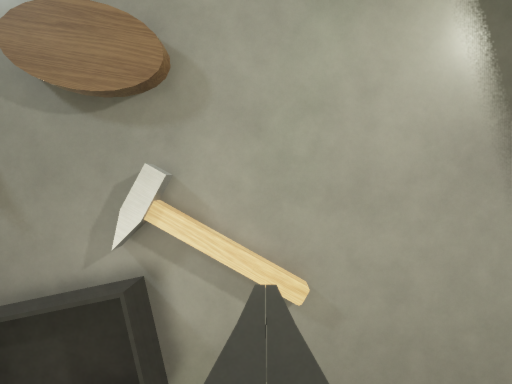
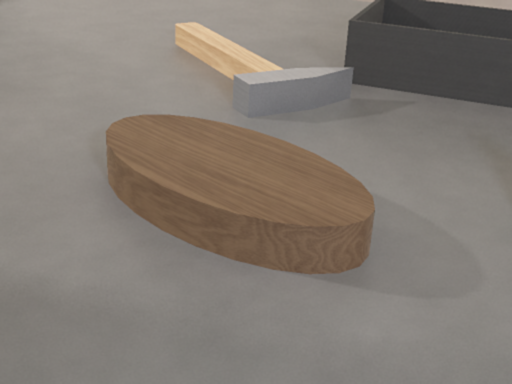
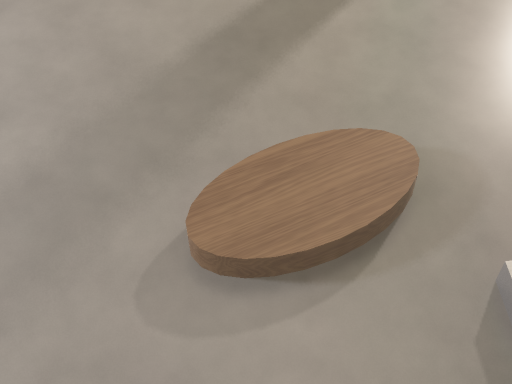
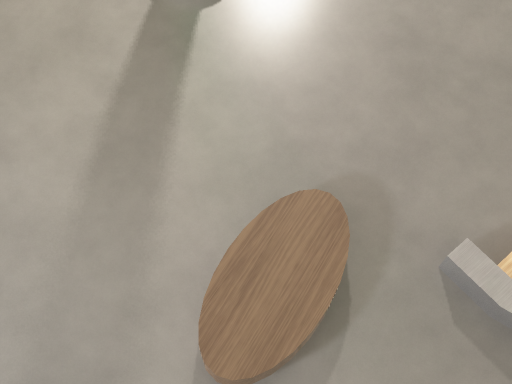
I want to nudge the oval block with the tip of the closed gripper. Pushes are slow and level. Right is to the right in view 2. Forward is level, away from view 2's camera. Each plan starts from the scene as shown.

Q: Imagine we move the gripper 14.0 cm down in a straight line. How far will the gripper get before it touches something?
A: All the way

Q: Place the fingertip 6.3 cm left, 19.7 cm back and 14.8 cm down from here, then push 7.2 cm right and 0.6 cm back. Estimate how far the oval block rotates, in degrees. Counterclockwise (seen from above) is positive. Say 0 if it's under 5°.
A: -10

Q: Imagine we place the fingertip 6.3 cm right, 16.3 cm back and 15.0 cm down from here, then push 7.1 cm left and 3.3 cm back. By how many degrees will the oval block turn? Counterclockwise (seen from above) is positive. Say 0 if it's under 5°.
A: 20
